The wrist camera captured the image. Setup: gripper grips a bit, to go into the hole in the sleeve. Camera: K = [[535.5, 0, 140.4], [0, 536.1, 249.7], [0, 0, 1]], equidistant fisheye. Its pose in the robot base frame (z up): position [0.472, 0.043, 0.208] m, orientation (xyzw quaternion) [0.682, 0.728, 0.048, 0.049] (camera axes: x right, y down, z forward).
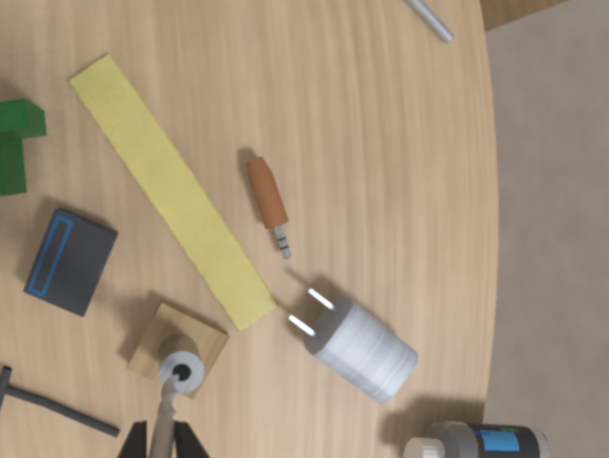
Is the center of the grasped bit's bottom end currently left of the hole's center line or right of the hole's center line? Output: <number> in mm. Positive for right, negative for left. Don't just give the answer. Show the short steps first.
Leading end at (171, 380), hole at (181, 372)
Gap along the axis ≈ 7.3 mm
Pushed straight in, it lands at (170, 372)
Its miss has a component of 10.7 px left
Scale that way ≈ 2.83 px/mm
Offset = 10.7 / 2.83 = 3.8 mm
=> -3.8
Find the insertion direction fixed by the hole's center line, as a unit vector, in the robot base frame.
[0.00, 0.00, -1.00]
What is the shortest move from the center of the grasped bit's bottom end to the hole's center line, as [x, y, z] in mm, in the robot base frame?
[-0.2, 3.8, 0.0]
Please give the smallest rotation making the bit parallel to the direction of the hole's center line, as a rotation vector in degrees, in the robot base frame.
[-6, -1, 0]
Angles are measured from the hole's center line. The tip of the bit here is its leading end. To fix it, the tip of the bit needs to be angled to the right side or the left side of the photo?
It needs to be angled to the left side.
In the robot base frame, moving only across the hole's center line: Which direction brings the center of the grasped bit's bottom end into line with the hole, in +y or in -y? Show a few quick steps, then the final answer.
Move right ≈ 3.8 mm, along [-0.23, 0.97, 0.00]
Move away from the camera ≈ 0.7 mm, along [0.97, 0.23, 0.00]
y: 3.8 × 0.97 + 0.7 × 0.23 = 3.8 mm
=> +y
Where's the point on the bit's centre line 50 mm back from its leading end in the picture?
(160, 451)
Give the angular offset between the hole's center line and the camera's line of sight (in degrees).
21 degrees
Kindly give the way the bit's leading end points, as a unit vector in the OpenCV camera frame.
[0.11, -0.14, 0.98]
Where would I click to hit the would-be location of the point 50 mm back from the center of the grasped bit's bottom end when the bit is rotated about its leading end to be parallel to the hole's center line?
(181, 451)
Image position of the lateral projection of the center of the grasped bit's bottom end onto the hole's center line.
(183, 380)
